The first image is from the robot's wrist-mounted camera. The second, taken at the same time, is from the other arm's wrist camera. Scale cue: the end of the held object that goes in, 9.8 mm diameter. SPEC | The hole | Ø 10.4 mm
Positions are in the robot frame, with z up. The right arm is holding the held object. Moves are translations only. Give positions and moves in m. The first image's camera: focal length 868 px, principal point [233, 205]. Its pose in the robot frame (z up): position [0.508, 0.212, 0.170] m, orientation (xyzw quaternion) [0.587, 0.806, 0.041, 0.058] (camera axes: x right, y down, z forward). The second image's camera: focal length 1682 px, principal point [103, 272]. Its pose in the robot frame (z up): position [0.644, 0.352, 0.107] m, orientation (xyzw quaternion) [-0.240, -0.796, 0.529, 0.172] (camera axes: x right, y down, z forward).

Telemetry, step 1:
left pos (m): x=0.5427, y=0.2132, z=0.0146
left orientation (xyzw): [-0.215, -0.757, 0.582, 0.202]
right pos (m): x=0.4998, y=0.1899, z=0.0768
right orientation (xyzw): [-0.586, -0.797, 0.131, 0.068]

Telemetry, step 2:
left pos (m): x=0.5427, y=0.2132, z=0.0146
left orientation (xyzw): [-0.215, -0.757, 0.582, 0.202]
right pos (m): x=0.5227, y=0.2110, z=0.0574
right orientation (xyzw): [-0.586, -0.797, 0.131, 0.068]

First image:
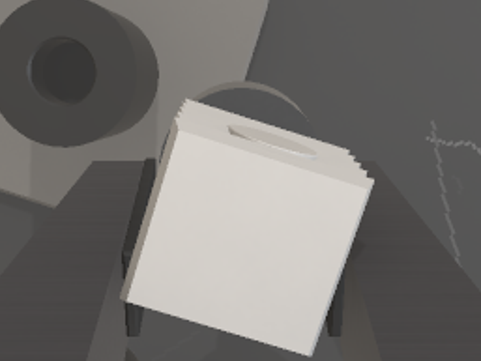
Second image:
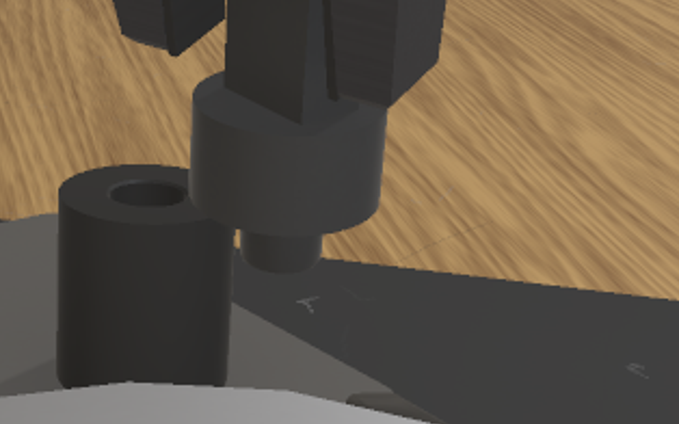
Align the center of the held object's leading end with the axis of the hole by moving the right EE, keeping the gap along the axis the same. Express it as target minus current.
x=-0.0028, y=-0.0311, z=0.0000
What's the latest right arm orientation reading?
[-0.586, -0.797, 0.131, 0.068]
